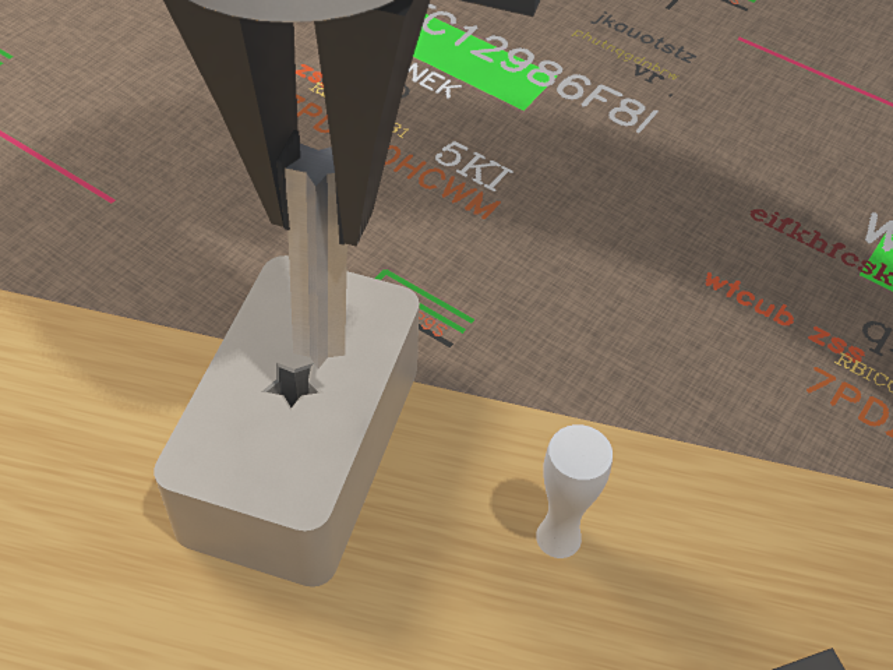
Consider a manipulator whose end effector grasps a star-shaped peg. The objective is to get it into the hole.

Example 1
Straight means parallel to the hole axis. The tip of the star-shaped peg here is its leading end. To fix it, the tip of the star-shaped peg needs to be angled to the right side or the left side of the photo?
It needs to be angled to the right side.
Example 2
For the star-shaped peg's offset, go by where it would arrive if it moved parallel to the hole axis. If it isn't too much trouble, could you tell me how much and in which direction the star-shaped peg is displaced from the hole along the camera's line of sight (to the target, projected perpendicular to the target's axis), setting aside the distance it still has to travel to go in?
8.2 mm toward the camera
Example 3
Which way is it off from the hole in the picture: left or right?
Right
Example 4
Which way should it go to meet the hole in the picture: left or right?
Left
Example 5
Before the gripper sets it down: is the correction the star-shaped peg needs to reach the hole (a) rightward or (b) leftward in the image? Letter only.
b
